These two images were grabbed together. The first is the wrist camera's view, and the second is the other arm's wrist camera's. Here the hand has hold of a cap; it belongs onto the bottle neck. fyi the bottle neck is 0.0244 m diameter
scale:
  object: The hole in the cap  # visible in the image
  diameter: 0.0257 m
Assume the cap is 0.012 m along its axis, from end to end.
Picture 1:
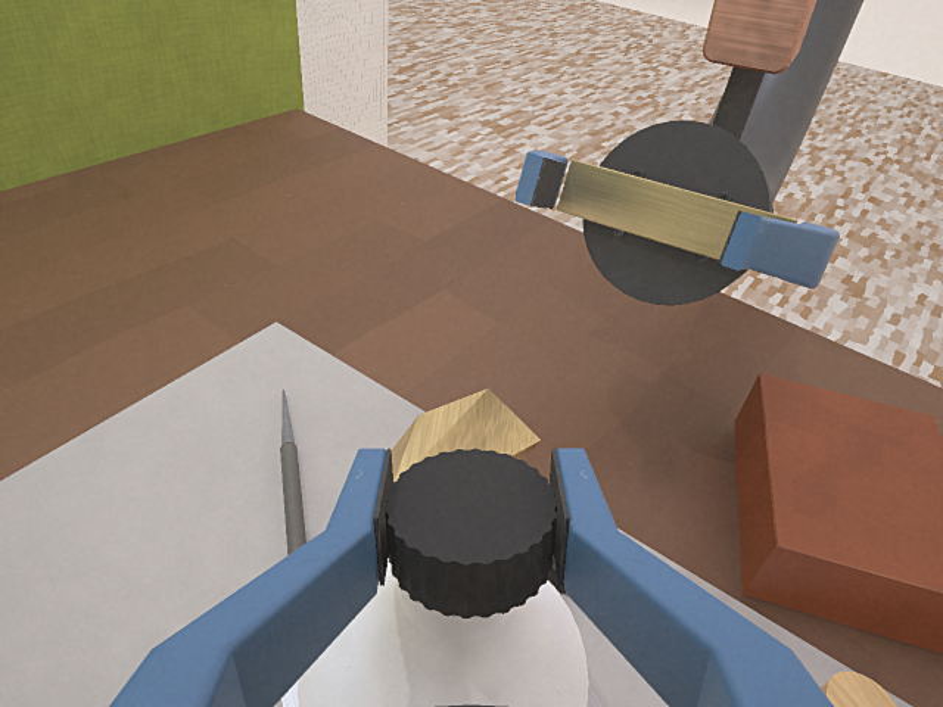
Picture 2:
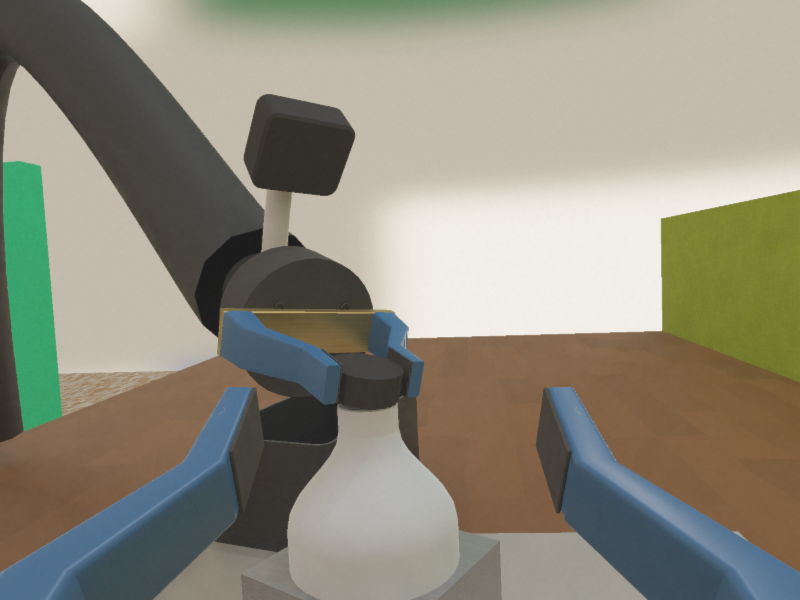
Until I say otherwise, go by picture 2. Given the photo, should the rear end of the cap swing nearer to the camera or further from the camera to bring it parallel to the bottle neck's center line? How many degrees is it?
9° further
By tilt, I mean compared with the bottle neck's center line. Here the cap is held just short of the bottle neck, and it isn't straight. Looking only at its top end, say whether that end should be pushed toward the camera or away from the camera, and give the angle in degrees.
Away from the camera, 9°
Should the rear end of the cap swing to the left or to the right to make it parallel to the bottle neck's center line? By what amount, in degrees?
10° left
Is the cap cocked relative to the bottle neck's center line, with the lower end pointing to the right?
no
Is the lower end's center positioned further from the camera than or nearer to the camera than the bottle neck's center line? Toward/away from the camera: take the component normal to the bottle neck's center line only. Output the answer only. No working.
further
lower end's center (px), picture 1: (471,550)
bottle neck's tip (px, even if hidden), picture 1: (461,554)
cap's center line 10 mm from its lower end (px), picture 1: (471,509)
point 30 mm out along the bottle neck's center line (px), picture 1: (476,451)
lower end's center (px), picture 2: (362,394)
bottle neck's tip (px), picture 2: (367,403)
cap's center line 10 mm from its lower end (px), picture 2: (365,370)
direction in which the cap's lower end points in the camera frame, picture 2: [-0.15, 0.97, 0.21]
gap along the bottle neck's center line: 3.8 mm
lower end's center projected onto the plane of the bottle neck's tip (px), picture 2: (362,403)
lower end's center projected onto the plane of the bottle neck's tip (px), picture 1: (469,561)
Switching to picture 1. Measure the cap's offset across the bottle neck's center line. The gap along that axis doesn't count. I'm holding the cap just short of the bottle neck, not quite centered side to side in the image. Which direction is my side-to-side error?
Rightward.
